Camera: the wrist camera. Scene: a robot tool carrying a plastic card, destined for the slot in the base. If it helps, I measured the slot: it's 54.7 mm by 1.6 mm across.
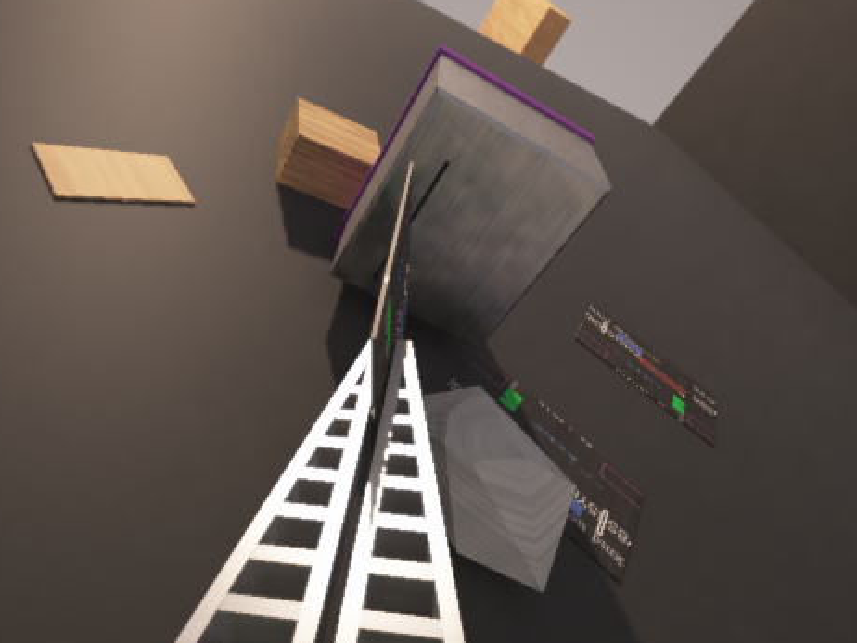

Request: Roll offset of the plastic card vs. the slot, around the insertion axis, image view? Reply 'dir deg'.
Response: ccw 27

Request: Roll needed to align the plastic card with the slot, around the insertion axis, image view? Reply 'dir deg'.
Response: cw 27

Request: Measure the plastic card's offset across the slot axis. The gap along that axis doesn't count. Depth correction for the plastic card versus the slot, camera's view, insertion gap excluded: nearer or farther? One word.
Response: farther

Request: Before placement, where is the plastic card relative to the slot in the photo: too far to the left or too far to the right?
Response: It's too far to the right.

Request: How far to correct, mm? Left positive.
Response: 1 mm
